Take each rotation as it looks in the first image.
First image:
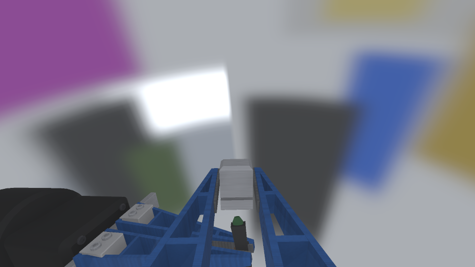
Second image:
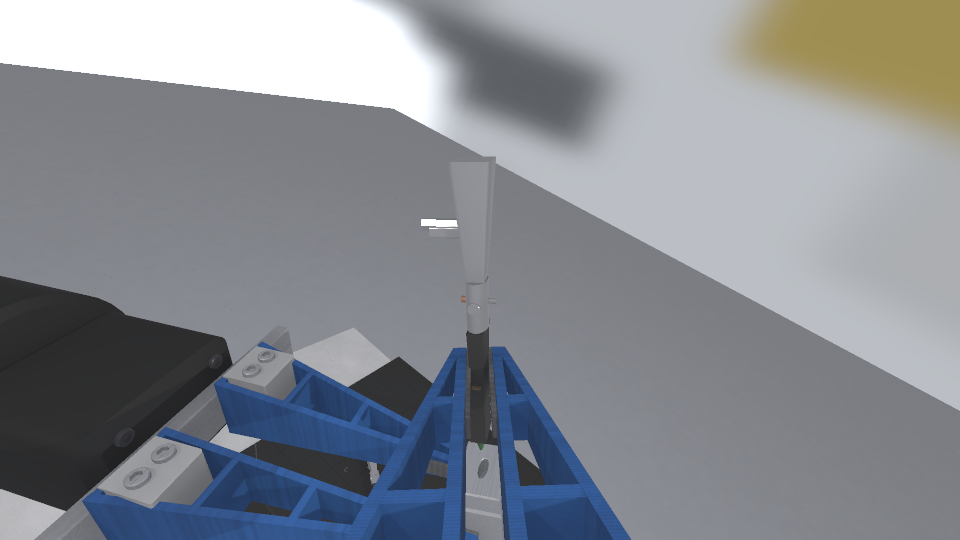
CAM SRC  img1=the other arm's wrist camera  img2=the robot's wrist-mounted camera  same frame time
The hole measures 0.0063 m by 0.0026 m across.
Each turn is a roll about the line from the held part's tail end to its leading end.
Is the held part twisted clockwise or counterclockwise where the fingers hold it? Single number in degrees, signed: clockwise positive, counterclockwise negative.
-12
